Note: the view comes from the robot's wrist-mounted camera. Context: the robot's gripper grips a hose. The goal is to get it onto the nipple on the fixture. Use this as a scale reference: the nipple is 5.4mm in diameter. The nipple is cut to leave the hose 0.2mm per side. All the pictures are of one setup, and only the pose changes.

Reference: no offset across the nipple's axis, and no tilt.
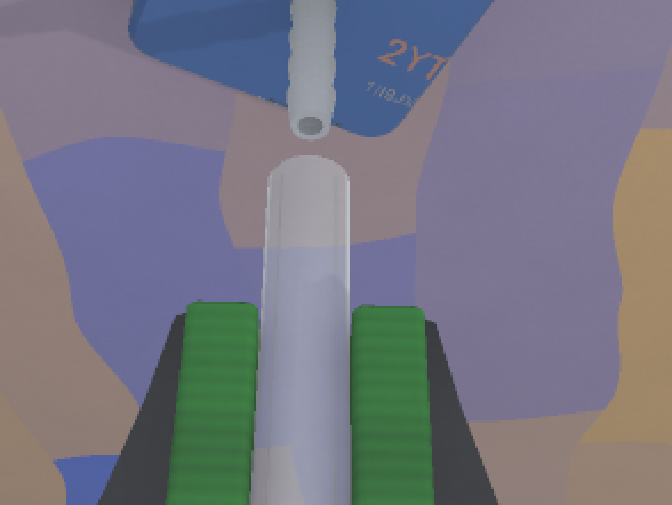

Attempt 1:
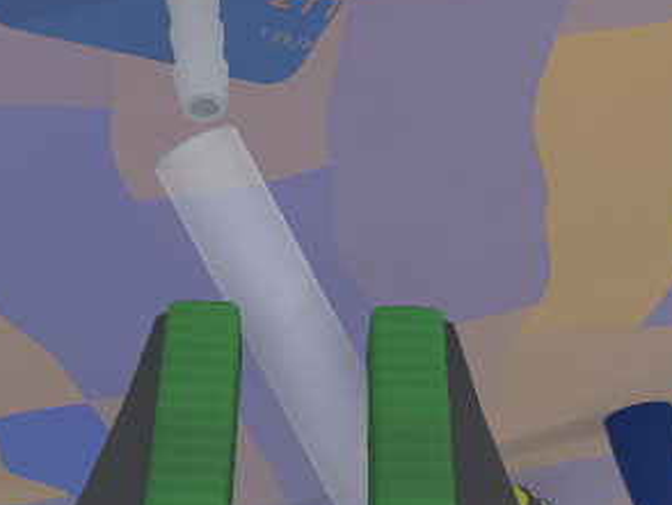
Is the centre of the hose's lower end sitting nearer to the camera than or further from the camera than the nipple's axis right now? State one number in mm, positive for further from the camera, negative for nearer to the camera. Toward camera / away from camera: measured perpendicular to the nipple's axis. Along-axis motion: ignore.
-0.4
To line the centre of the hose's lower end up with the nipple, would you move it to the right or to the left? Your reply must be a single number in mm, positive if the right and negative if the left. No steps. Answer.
1.3
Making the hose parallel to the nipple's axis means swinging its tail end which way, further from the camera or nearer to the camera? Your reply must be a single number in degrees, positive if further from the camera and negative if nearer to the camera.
-22

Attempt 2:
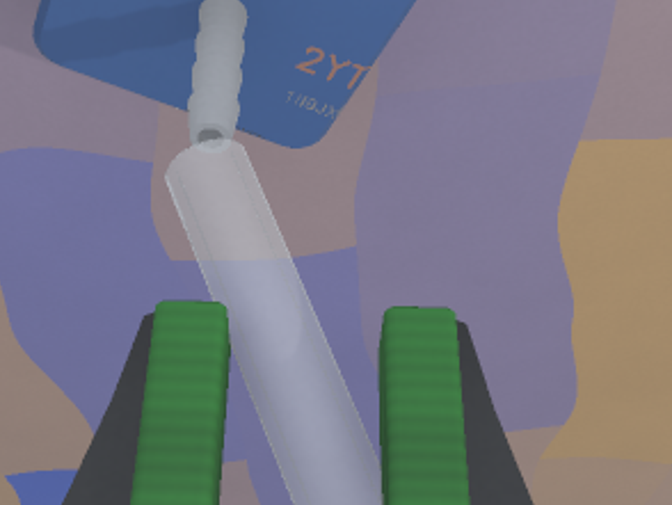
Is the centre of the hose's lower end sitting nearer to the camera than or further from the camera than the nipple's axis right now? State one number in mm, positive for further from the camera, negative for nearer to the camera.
-1.1
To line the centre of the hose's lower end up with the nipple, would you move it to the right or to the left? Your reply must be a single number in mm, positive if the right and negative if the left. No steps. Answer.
0.3
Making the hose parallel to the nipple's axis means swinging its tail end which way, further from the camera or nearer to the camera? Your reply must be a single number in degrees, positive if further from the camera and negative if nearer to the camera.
-10

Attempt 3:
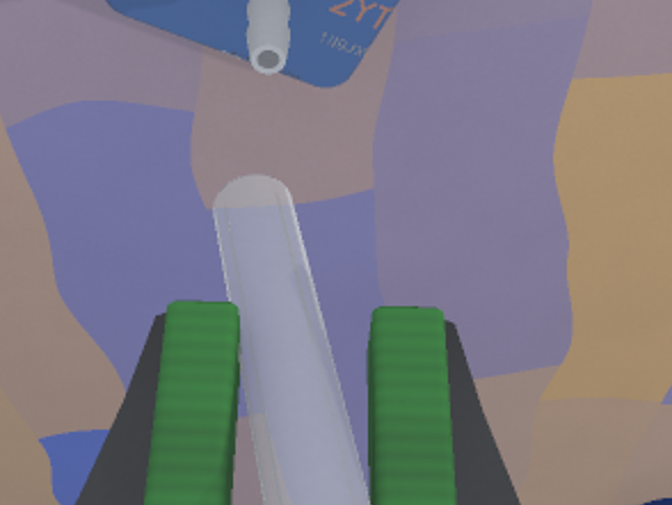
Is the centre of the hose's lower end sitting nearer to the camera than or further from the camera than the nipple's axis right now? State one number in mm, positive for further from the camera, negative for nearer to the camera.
-0.9
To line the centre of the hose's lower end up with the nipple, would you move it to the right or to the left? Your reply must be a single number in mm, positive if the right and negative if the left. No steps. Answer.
1.6
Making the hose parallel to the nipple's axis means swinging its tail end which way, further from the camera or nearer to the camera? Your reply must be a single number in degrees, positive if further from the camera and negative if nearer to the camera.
7

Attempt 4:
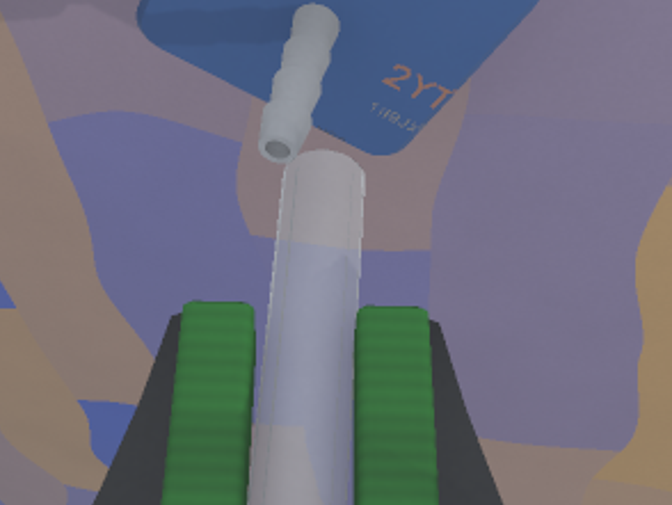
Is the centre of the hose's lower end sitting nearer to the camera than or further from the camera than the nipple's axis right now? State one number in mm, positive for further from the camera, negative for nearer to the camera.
-2.1
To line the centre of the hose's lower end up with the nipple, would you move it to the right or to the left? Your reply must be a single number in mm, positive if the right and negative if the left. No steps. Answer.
-5.3
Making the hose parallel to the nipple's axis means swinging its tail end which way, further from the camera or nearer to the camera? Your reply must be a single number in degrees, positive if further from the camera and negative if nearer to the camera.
2
